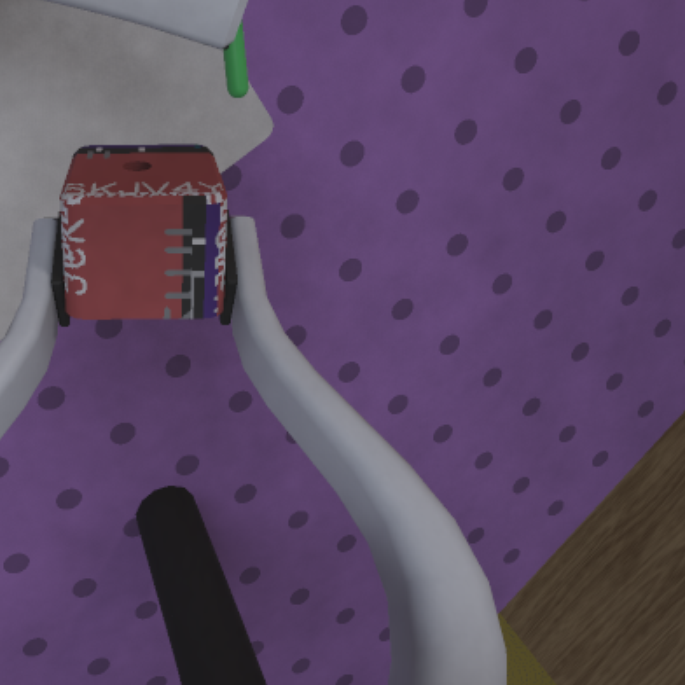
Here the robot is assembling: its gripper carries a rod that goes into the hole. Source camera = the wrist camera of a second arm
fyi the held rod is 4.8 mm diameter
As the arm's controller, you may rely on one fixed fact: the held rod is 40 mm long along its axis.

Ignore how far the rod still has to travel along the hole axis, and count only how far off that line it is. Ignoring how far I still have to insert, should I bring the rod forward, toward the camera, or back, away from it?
I should bring it forward.

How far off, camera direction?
33 mm too far from the camera.

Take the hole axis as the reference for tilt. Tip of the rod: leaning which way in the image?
Right

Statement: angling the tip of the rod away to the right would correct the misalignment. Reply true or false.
false

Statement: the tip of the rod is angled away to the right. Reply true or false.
true

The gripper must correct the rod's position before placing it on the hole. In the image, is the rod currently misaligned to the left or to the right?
To the right
